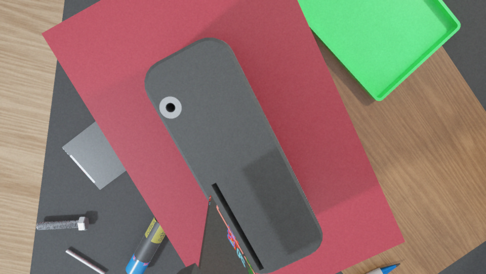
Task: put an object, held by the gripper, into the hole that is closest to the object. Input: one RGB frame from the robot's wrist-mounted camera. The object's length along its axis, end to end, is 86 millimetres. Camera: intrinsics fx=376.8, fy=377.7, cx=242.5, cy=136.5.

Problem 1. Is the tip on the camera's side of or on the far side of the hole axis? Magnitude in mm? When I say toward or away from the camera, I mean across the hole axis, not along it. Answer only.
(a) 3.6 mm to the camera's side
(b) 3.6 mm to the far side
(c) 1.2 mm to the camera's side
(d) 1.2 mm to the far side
d
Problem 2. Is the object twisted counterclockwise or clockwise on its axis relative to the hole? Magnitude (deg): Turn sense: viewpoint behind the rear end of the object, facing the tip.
0.0 degrees
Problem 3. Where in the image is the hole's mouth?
[238, 228]
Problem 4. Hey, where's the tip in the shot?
[235, 239]
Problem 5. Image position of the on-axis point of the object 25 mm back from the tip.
[236, 268]
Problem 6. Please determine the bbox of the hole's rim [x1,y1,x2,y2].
[211, 182, 264, 270]
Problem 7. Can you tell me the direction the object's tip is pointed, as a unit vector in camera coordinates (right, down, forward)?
[-0.02, -0.24, 0.97]
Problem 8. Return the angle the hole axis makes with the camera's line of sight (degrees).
27.4 degrees
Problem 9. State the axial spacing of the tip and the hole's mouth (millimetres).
10.3 mm
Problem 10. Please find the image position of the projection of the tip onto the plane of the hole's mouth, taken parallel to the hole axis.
[235, 230]
